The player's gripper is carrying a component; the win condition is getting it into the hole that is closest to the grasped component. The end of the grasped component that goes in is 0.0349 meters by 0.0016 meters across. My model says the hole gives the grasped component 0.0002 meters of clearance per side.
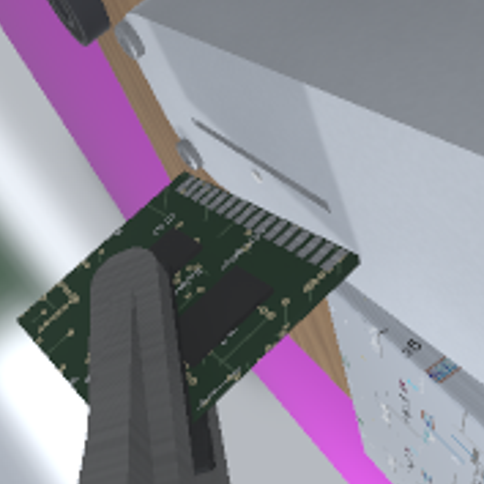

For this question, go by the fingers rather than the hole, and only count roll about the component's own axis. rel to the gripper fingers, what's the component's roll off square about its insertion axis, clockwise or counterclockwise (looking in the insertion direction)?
clockwise
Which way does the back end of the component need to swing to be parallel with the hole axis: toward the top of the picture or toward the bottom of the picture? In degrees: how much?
5° up
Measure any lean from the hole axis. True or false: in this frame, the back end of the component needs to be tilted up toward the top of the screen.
True
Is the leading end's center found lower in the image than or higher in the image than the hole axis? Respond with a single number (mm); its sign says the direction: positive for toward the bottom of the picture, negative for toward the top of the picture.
7
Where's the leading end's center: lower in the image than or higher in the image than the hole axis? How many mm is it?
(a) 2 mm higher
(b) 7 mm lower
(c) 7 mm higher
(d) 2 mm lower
b
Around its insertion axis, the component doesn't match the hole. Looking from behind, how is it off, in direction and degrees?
Clockwise by 3°
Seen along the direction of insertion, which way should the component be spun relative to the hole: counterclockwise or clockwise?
It should be spun counterclockwise.
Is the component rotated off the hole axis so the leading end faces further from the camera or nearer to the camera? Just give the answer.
Further
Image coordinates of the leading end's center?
(260, 209)
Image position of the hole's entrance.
(249, 156)
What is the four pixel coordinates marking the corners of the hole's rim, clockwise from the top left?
(189, 115), (327, 202), (331, 213), (194, 124)
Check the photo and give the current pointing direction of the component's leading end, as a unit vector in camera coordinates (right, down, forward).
[0.74, -0.66, 0.12]
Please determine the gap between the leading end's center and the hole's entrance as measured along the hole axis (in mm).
3
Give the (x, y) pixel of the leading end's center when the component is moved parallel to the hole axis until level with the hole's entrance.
(278, 196)
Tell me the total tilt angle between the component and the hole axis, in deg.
10
